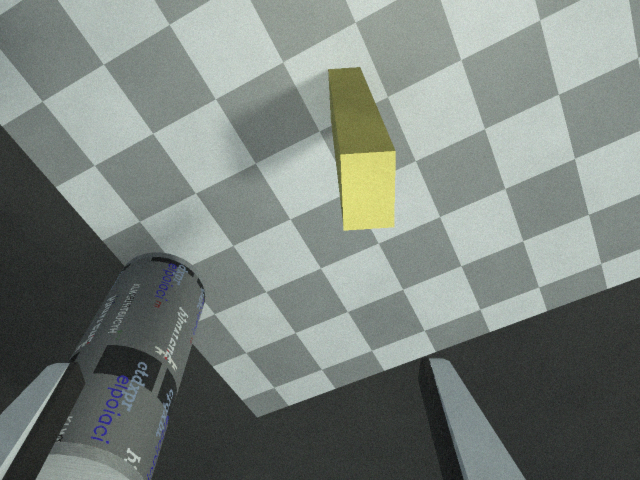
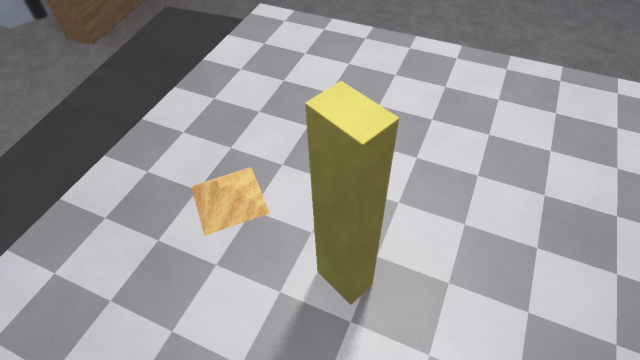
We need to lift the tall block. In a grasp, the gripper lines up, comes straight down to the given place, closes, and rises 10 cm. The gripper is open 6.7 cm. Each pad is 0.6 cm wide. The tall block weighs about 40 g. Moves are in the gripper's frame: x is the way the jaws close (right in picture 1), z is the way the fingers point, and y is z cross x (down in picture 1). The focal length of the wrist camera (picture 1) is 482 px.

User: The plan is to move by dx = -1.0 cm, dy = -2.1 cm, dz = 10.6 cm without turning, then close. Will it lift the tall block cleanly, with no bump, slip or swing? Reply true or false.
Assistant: false

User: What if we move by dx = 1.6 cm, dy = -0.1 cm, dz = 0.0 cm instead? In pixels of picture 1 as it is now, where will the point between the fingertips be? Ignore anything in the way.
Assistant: [330, 363]

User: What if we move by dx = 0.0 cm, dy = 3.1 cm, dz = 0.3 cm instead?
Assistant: [262, 453]

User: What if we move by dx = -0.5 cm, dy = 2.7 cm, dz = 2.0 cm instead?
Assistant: [246, 389]
